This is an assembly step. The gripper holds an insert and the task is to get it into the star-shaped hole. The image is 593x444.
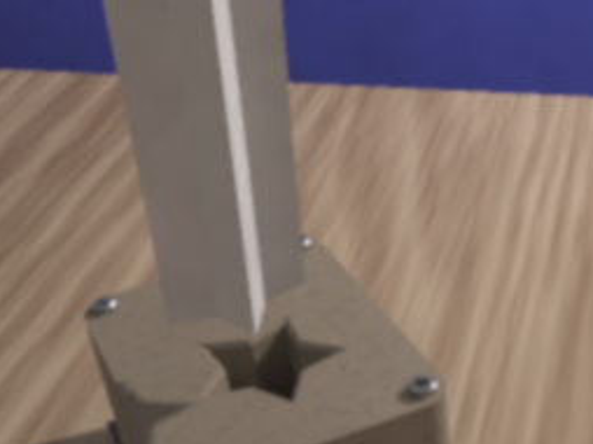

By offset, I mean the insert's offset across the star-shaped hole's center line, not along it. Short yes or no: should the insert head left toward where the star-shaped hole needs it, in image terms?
No
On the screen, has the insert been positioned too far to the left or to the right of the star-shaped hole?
It has been positioned too far to the left.
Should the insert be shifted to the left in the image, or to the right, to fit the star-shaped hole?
It should be shifted to the right.
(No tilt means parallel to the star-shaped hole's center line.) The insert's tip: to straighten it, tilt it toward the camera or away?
Toward, by 9.1°.
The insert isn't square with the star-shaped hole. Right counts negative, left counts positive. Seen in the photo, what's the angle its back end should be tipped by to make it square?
2.7°
